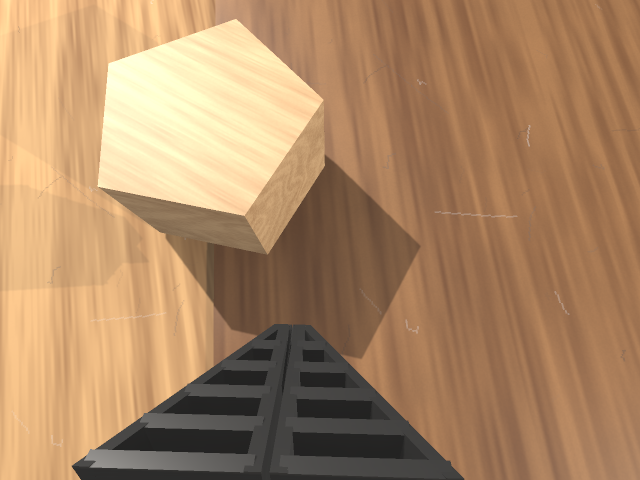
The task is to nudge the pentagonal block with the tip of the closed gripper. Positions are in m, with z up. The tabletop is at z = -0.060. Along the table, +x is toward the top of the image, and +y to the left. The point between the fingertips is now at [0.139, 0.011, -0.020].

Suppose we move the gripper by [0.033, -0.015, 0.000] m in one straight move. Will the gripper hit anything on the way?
No

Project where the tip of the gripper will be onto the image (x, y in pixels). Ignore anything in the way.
[344, 222]

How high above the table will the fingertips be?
0.040 m
